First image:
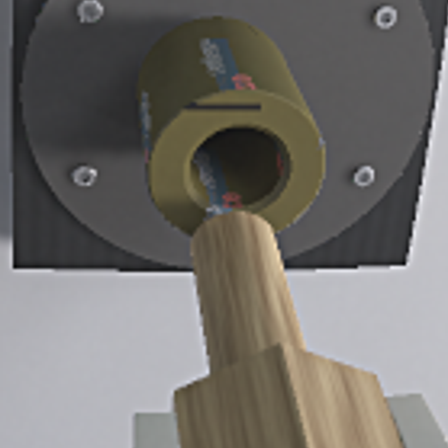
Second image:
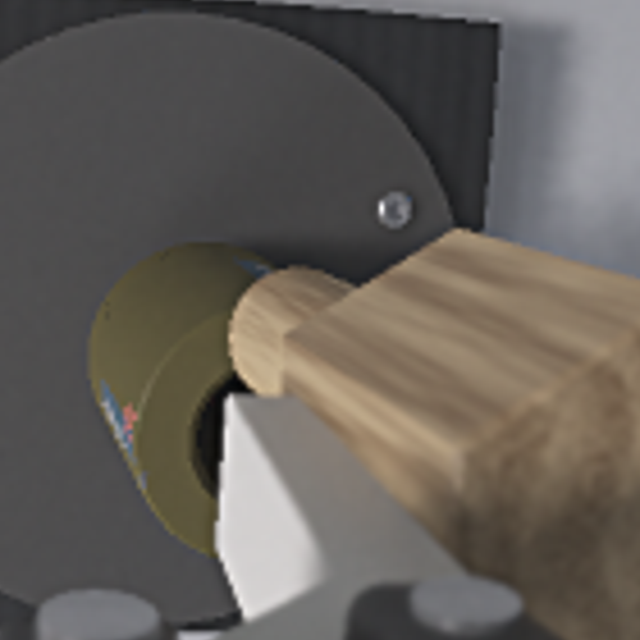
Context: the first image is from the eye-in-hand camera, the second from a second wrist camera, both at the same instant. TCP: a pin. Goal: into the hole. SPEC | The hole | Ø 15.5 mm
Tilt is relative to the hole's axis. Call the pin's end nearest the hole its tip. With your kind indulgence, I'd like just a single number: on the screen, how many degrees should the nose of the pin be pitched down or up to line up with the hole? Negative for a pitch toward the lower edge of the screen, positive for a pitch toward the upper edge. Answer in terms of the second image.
+4°
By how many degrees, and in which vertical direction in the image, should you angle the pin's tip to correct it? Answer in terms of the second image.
4° up
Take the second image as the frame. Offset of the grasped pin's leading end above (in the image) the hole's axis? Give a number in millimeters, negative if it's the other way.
12
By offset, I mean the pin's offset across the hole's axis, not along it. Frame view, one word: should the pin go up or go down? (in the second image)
down
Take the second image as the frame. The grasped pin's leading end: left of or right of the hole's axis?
right
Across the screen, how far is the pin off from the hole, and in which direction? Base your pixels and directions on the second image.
1 mm to the right
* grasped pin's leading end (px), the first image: x=232, y=245
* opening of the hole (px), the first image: x=237, y=171
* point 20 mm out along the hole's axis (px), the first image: x=256, y=236
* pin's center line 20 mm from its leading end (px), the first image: x=250, y=324
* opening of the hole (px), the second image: x=269, y=436
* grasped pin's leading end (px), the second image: x=295, y=335
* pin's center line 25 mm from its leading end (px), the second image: x=377, y=388
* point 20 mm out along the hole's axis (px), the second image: x=325, y=503
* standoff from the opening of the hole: 4 mm
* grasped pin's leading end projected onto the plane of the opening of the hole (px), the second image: x=284, y=326
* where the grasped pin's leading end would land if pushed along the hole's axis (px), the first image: x=229, y=232
